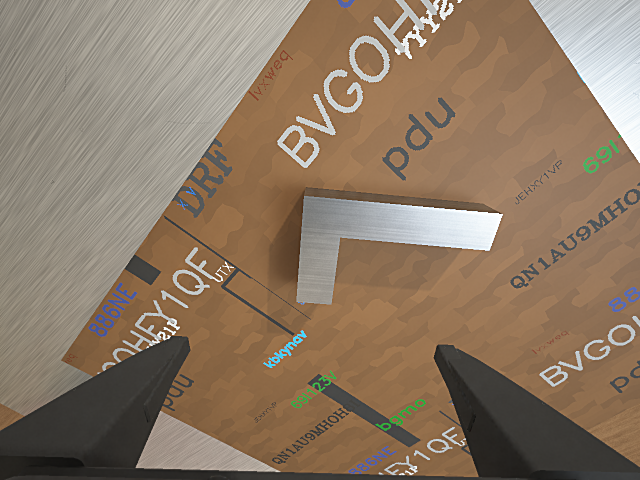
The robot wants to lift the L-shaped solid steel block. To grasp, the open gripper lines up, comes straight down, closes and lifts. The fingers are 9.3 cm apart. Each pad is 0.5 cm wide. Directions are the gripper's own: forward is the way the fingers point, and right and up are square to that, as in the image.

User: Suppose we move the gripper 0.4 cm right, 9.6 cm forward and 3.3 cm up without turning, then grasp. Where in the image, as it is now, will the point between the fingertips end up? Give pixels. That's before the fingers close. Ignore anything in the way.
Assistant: [324, 197]

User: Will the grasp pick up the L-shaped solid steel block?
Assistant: No
